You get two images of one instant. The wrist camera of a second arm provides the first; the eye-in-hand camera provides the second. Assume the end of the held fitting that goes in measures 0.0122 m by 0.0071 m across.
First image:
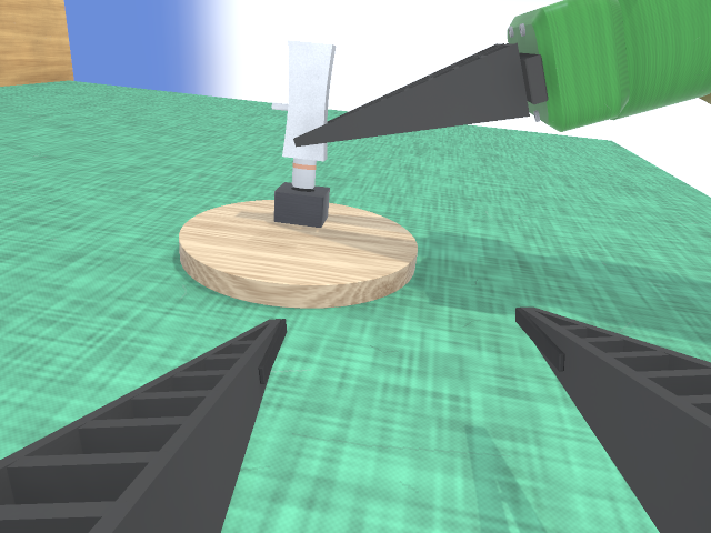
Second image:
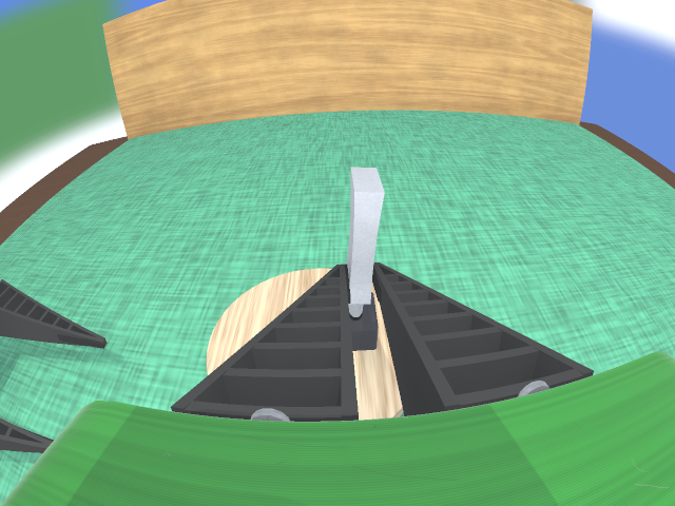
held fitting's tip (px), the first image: [303, 187]
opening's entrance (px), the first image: [303, 189]
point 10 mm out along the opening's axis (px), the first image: [303, 170]
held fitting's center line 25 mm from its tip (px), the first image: [306, 138]
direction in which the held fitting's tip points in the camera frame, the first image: [-0.09, 0.93, 0.35]
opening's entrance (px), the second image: [355, 311]
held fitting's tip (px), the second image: [355, 309]
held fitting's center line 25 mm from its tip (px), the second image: [358, 271]
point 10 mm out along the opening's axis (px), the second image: [355, 297]
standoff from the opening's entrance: 1.3 mm
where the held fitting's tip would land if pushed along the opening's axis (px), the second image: [355, 311]
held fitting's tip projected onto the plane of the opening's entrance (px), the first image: [302, 189]
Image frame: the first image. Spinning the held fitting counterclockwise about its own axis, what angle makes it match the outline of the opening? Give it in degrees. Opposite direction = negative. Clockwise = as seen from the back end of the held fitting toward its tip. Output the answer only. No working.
0
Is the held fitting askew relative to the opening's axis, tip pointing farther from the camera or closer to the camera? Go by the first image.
closer
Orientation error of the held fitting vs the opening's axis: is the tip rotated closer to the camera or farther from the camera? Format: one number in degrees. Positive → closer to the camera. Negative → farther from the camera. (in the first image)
4
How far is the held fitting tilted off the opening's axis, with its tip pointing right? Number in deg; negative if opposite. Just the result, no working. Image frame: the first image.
-1
